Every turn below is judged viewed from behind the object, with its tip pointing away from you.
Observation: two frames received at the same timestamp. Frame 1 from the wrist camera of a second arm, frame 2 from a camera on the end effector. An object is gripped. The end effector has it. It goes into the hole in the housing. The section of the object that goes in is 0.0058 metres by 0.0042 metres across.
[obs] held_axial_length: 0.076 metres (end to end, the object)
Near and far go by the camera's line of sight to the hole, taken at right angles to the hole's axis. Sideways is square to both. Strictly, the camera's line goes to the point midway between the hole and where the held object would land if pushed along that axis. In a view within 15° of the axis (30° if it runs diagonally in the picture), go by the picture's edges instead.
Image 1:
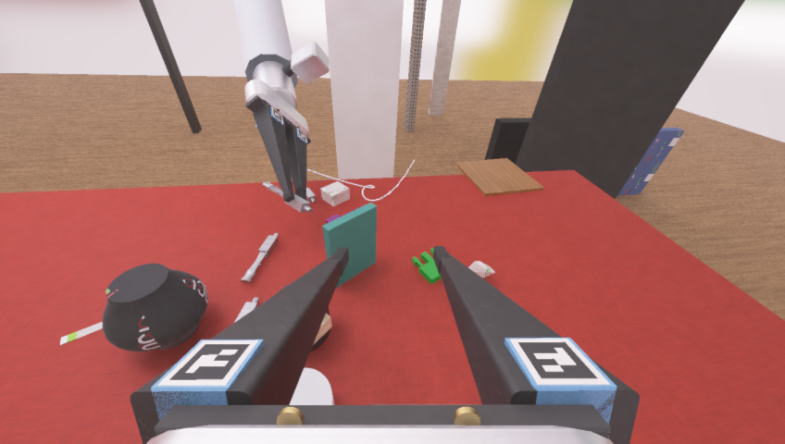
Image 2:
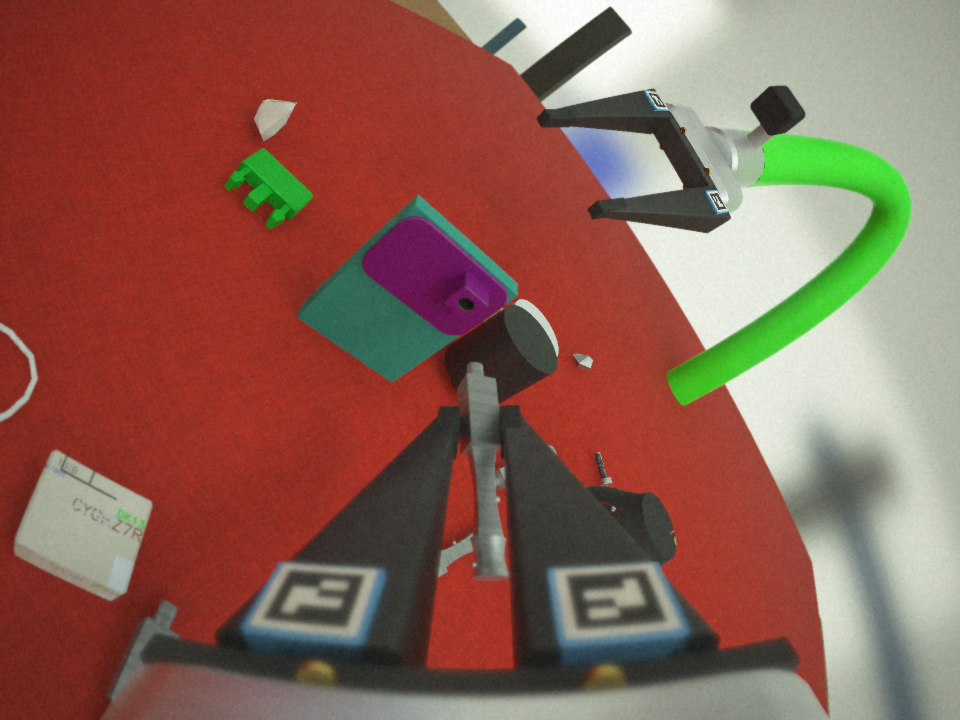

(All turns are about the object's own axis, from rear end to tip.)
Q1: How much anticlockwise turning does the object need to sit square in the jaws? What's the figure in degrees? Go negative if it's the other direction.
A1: +24
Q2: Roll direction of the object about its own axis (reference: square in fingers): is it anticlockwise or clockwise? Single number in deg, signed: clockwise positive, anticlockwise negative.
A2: +24
